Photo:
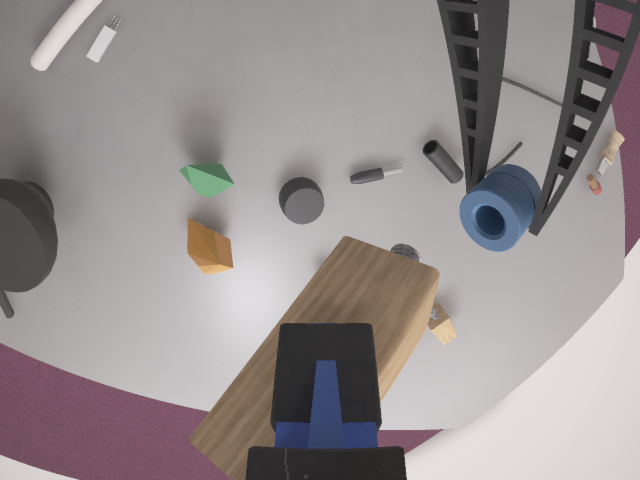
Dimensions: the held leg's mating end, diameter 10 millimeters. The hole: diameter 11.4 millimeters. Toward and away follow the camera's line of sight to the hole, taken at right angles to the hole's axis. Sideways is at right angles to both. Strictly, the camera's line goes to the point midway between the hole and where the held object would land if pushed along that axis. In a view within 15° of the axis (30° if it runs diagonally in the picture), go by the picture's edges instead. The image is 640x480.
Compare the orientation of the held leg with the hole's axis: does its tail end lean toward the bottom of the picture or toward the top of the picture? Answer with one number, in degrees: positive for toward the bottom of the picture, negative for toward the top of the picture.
13
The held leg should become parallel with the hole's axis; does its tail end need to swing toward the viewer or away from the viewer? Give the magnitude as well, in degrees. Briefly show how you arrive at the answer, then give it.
If it were straight, the held leg would be seen about 56° from end-on
It's seen about 48° from end-on
Its tail end leans 56 - 48 = 8° toward the viewer, so its tip points away from the viewer
Answer: Away, 8 deg
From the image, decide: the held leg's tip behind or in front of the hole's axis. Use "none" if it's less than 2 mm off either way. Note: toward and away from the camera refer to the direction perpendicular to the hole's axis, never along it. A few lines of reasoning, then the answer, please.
Tip at [406, 256], hole at [488, 222]
Gap along the axis ≈ 31.2 mm
Pushed straight in, it lands at [461, 207]
Its miss has a component of 9.1 px away from the viewer
Scale that way ≈ 2.15 px/mm
Offset = 9.1 / 2.15 = 4.2 mm
Answer: Behind
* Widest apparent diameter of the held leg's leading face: 33 px
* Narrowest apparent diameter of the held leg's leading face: 22 px
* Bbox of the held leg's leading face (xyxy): [391, 242, 421, 268]
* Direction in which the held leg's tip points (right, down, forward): [0.55, -0.62, 0.56]
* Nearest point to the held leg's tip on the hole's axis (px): [436, 276]
